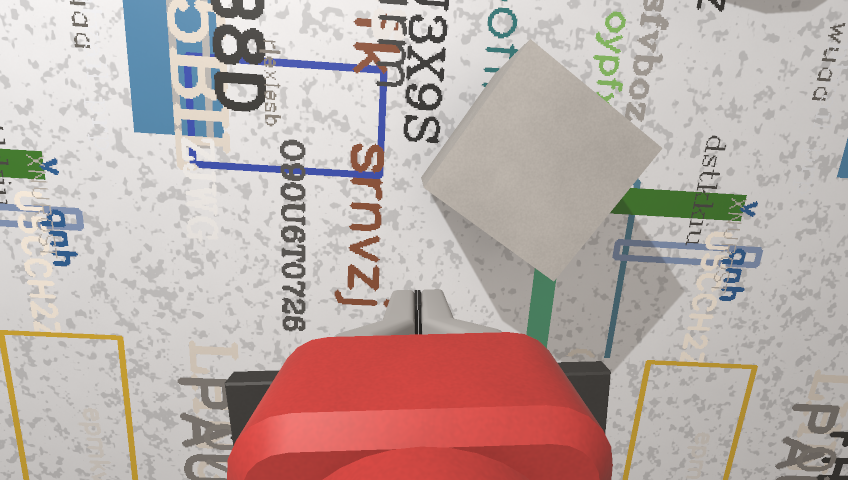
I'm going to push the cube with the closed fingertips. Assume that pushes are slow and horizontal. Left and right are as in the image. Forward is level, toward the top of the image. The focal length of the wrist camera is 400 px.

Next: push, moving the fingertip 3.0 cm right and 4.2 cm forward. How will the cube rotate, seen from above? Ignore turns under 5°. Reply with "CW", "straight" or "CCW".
straight

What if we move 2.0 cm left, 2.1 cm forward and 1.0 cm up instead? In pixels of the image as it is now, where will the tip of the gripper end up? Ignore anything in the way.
(362, 274)

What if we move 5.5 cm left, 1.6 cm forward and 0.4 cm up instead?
(274, 282)
